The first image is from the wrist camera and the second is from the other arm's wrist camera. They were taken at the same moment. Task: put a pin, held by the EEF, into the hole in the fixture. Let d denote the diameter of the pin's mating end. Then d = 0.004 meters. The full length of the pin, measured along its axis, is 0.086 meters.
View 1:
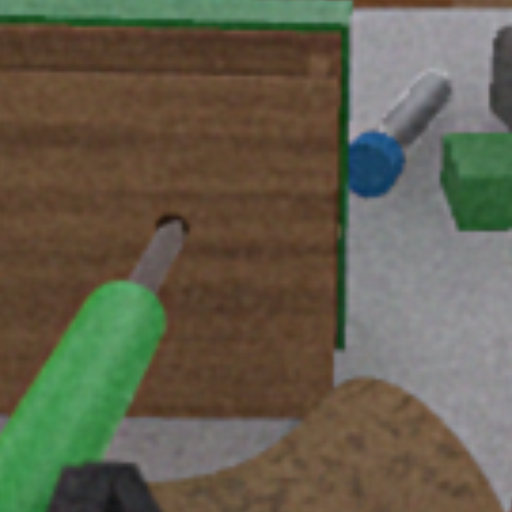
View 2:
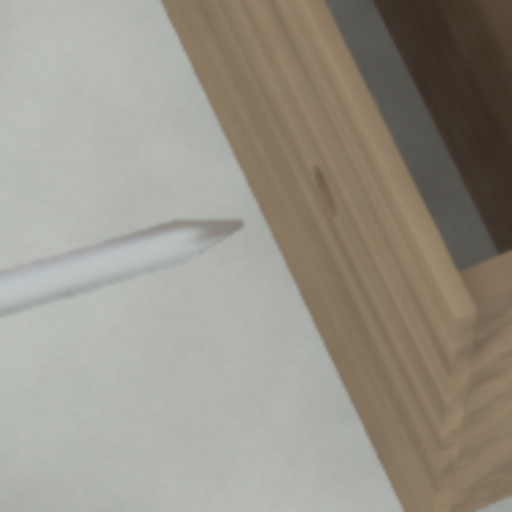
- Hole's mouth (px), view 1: x=172, y=228
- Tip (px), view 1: x=178, y=221
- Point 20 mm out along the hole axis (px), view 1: x=151, y=294
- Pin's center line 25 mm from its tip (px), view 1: x=138, y=293
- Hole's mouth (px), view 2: x=325, y=191
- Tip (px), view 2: x=242, y=223
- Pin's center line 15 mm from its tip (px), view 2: x=82, y=270
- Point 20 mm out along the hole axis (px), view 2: x=124, y=272
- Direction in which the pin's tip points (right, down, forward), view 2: [0.93, -0.31, 0.19]
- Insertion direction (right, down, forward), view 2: [0.91, -0.39, 0.11]
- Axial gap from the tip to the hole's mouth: 9.1 mm
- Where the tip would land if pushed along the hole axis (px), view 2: x=336, y=185
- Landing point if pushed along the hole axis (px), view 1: x=187, y=194
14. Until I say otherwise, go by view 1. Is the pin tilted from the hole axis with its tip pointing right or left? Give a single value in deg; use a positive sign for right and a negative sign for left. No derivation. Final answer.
5
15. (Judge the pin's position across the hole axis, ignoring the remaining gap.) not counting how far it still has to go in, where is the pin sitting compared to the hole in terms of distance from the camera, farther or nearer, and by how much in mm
nearer, 6.6 mm
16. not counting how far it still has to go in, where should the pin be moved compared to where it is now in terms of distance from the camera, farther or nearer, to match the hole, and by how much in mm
farther, 6.6 mm
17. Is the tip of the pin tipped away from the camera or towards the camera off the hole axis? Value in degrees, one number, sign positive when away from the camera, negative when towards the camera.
5
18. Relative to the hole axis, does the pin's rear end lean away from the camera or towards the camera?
Towards
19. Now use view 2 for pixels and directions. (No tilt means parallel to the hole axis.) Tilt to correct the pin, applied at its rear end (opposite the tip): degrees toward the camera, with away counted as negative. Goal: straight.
-4°
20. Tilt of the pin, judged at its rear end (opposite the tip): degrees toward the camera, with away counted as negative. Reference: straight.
4°
